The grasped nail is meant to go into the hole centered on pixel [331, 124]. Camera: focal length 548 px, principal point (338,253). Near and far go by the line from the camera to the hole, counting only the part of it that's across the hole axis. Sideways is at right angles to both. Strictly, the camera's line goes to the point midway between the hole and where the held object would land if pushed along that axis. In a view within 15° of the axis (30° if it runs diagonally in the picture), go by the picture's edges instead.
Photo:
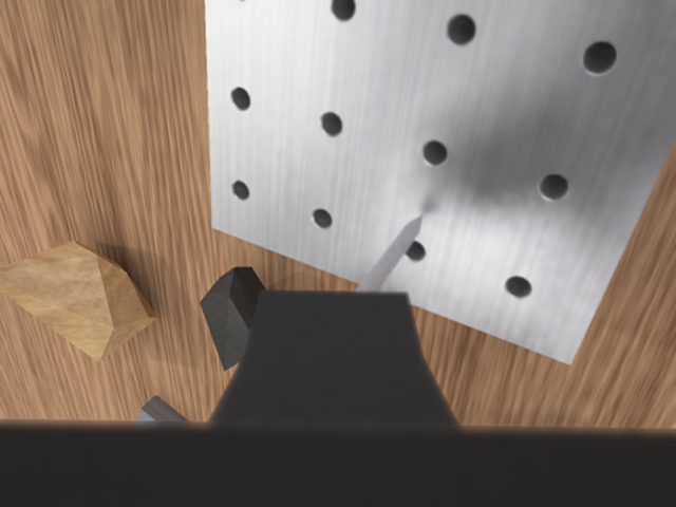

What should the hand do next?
Swing the grasped nail's back end 4° toward the top of the picture and 7° to the near side, pivoting on its tip. Shift the grasped nail 26.5 mm toward the top of the picture and 2.9 mm to the far side. Then guide it straight in.
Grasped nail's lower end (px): (421,216)
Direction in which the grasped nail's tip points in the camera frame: [0.48, -0.56, 0.68]
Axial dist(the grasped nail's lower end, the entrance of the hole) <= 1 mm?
Yes
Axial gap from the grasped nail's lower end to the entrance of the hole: 0.5 mm
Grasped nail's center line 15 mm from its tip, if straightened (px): (394,249)
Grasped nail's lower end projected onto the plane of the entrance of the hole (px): (422,215)
